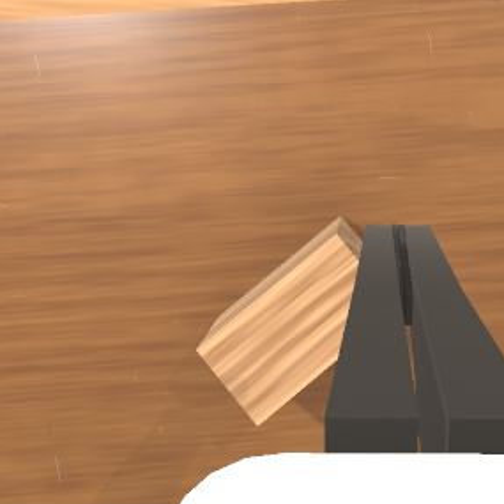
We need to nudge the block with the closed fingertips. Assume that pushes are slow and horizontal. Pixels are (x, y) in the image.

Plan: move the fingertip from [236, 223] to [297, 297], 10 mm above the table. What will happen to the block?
It slides along with almost no turn.
